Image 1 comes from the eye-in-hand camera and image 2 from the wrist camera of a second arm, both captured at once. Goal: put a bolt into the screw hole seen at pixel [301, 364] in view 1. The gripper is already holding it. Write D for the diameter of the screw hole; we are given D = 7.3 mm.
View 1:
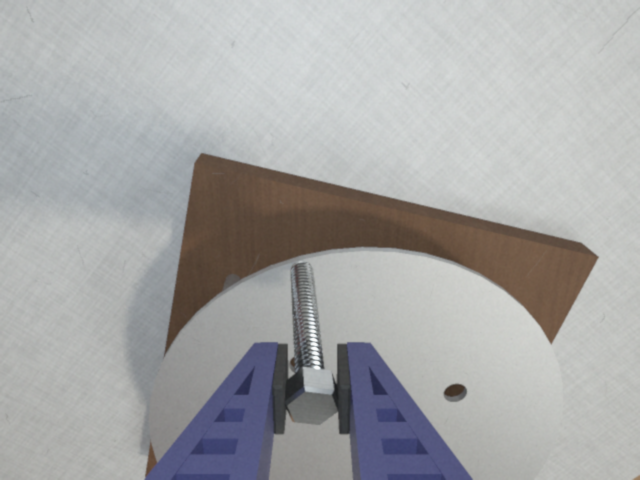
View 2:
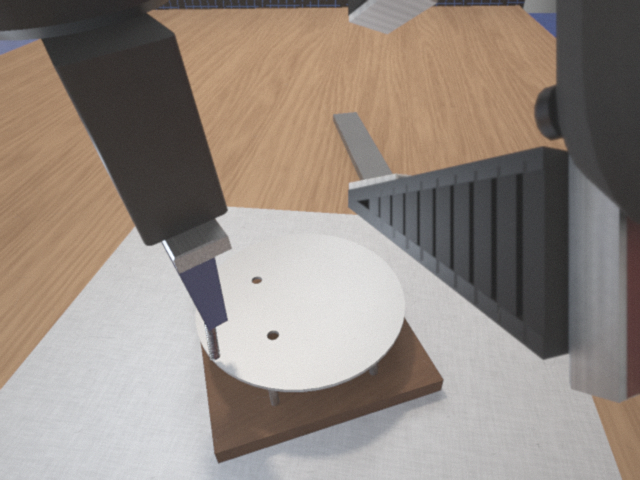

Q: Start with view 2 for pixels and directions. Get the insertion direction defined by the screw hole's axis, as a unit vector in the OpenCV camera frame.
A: [0.03, 0.78, 0.62]
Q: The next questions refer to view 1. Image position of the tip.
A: [301, 269]
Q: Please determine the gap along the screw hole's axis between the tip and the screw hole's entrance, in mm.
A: 5
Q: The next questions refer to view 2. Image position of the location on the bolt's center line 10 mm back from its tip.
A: [213, 343]
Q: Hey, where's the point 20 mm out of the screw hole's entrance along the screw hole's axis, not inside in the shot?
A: [269, 311]
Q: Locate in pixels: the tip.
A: [215, 356]
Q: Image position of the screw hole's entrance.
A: [273, 335]
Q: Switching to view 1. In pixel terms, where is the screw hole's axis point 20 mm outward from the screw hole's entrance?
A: [301, 414]
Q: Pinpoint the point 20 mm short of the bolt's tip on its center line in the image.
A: [305, 320]
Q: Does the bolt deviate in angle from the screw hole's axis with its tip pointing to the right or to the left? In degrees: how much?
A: 3° left
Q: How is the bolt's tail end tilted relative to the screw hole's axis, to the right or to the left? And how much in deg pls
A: 3° right
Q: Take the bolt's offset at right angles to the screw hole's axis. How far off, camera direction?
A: 34 mm too close to the camera.
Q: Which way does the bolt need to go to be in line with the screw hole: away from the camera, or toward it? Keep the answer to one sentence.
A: It needs to go away from the camera.
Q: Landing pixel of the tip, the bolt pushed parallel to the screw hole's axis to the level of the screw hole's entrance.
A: [301, 260]
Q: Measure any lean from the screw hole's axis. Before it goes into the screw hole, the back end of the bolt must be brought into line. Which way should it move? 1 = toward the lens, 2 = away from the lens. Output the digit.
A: 1
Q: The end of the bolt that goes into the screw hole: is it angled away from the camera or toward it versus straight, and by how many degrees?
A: Toward the camera, 6°
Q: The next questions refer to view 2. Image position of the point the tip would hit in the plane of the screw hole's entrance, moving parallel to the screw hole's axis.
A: [216, 362]
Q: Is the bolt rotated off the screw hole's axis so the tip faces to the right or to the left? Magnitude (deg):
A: 5° left
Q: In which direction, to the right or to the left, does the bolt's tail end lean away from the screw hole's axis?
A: right
